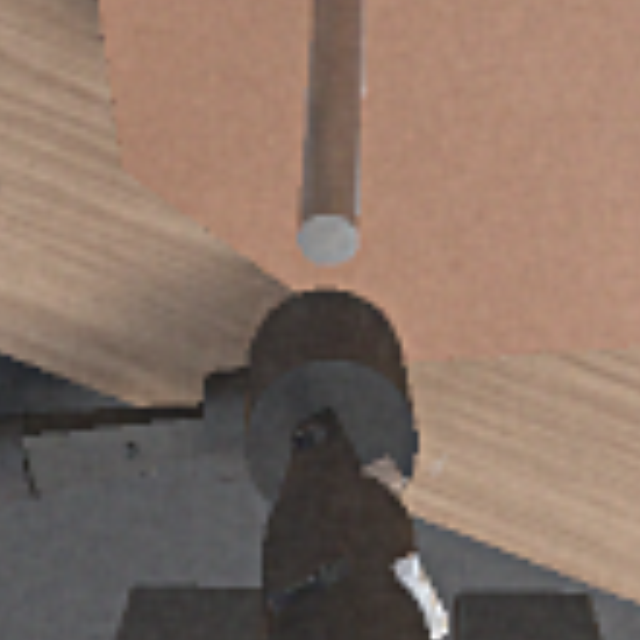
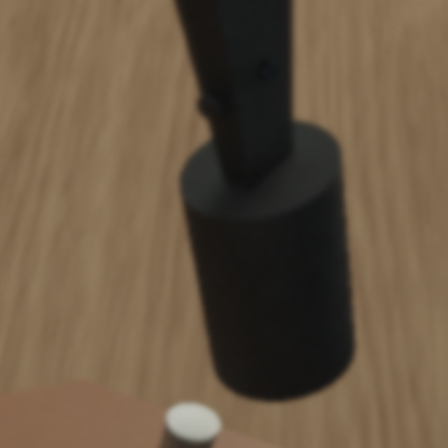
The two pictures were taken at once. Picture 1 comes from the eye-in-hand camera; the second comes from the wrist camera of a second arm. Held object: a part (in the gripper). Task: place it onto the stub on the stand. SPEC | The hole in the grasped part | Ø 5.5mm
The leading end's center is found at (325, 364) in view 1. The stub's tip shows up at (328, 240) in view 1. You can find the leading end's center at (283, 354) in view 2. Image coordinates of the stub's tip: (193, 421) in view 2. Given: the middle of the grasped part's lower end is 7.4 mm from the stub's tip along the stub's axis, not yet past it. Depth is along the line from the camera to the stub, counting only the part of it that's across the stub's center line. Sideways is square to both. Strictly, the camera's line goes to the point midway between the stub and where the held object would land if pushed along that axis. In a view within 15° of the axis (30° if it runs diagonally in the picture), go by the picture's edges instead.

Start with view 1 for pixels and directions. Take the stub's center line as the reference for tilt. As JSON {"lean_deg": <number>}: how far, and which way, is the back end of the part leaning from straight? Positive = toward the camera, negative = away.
{"lean_deg": 20.3}

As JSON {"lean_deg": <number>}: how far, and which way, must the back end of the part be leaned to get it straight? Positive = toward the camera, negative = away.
{"lean_deg": -20.3}

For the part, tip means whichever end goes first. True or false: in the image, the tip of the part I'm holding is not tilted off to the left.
False

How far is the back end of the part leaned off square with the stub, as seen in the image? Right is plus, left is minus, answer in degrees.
1.8°

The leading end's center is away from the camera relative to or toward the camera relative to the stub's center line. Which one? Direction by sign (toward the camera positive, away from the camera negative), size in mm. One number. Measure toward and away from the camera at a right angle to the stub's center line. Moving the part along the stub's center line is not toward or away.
-7.2

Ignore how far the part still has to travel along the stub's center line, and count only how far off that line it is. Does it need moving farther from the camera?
No.
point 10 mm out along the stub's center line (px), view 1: (325, 309)
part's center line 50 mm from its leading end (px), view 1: (341, 576)
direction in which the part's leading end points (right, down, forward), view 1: [-0.05, -0.07, 1.00]
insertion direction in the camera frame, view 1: [0.00, -0.41, 0.91]
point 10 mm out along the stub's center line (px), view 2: (216, 342)
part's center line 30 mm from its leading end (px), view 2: (247, 84)
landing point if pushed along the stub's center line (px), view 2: (262, 412)
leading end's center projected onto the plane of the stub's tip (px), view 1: (327, 312)

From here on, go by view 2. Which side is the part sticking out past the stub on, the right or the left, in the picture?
right

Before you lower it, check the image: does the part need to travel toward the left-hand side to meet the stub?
Yes
